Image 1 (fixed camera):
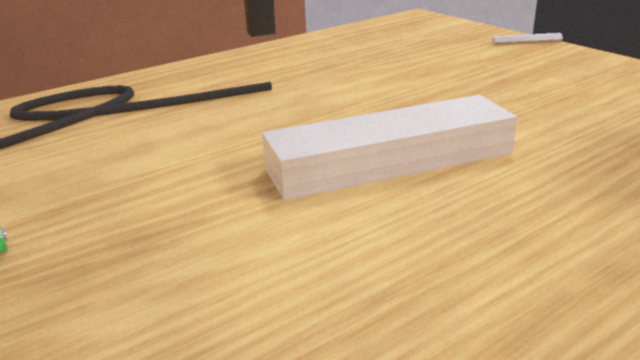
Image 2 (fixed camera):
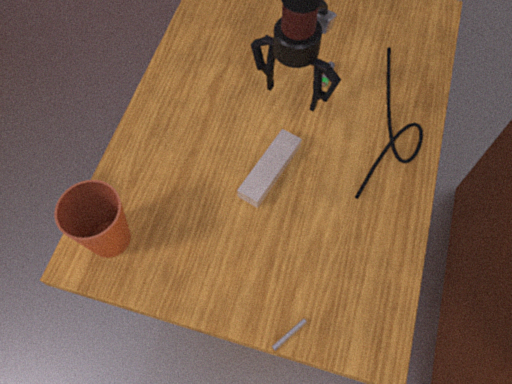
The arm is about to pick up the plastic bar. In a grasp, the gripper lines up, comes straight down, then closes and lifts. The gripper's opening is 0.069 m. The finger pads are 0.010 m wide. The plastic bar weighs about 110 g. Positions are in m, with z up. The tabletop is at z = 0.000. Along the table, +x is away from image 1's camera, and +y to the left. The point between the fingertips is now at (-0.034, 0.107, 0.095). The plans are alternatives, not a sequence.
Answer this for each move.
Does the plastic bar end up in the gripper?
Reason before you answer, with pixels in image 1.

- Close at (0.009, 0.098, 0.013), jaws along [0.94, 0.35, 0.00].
Open fingertips: (262, 120) and (298, 167)
Their height above the table: 0.013 m
Way in: a finger hits the plastic bar at (306, 150).
Answer: No

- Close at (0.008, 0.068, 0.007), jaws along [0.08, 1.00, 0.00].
Open fingertips: (272, 149) and (394, 150)
Their height above the table: 0.007 m
Way in: a finger hits the plastic bar at (395, 121).
Answer: No
